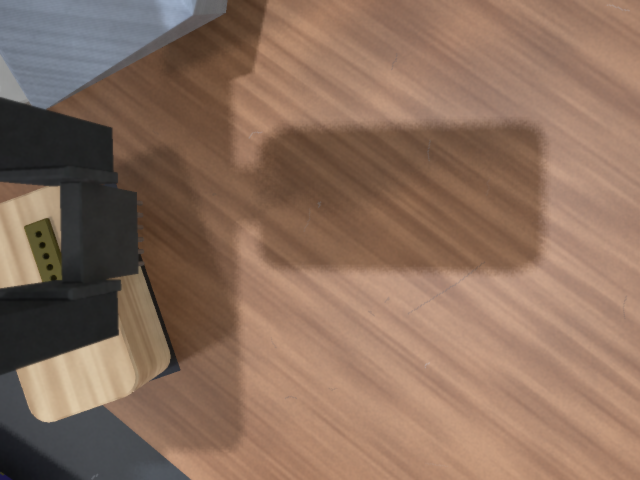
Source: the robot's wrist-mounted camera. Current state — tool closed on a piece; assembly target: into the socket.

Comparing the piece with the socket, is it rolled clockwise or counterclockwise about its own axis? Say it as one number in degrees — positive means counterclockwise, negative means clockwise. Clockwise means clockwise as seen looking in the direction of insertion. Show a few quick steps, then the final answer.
Across its tip, its midline runs from (140, 201) to (142, 265)
Matched to the socket, that would run from (131, 203) to (151, 263)
So it's rolled about 18° clockwise
Answer: -18

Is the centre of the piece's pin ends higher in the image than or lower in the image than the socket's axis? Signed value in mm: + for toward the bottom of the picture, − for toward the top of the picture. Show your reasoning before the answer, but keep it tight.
Tip at (141, 233), socket at (47, 261)
Gap along the axis ≈ 3.2 mm
Pushed straight in, it lands at (146, 233)
Its miss has a component of 24.0 px toward the top of the picture
Scale that way ≈ 4.61 px/mm
Offset = 24.0 / 4.61 = 5.2 mm
Answer: -5.2

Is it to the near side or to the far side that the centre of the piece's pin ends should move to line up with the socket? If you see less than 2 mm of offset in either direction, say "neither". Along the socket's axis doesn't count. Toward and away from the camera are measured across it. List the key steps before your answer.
Tip at (141, 233), socket at (47, 261)
Gap along the axis ≈ 3.2 mm
Pushed straight in, it lands at (146, 233)
Its miss has a component of 99.9 px to the near side
Scale that way ≈ 4.52 px/mm
Offset = 99.9 / 4.52 = 22.1 mm
Answer: Far side

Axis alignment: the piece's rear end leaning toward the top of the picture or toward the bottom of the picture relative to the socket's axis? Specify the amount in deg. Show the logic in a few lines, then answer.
Tip at (141, 233)
30 mm back along its center line: (76, 232)
If it were straight, that would be at (76, 232)
The difference has a component of 0.0 px toward the top of the picture
At about 6.16 px/mm, that's 0.0 / 6.16 = 0.0 mm
Its rear end leans asin(0.0 / 30) = 0° that way
Answer: 0°

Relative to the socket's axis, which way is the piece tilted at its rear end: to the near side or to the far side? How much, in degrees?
0°

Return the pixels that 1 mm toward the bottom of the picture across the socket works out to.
4.6

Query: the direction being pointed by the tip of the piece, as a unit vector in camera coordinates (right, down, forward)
[0.05, 0.01, 1.00]
